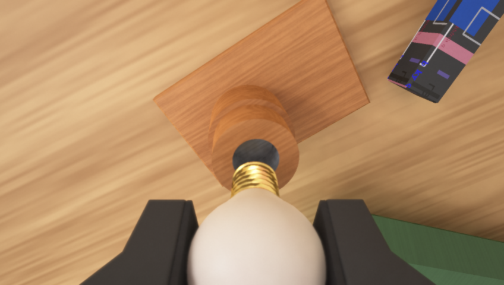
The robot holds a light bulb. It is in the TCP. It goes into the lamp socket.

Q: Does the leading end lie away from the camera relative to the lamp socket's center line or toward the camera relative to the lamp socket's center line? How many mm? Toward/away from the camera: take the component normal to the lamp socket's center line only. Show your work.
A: Leading end at [254, 179], lamp socket at [255, 160]
Gap along the axis ≈ 5.5 mm
Pushed straight in, it lands at [253, 170]
Its miss has a component of 9.4 px away from the camera
Scale that way ≈ 2.69 px/mm
Offset = 9.4 / 2.69 = 3.5 mm
Final answer: away, 3.5 mm

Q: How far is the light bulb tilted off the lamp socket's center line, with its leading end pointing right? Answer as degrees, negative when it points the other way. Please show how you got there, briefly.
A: Leading end at [254, 179]
30 mm back along its center line: [256, 259]
If it were straight, that would be at [267, 255]
The difference has a component of 12.3 px left
At about 4.71 px/mm, that's 12.3 / 4.71 = 2.6 mm
Its rear end leans asin(2.6 / 30) = 5° that way, so its leading end points right
Final answer: 5

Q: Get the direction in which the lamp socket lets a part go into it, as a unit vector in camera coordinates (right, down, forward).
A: [-0.08, -0.41, 0.91]

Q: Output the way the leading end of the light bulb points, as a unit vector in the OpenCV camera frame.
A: [0.00, -0.45, 0.89]

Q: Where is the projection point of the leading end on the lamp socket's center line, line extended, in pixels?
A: [257, 169]

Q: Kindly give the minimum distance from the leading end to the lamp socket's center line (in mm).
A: 3.8 mm
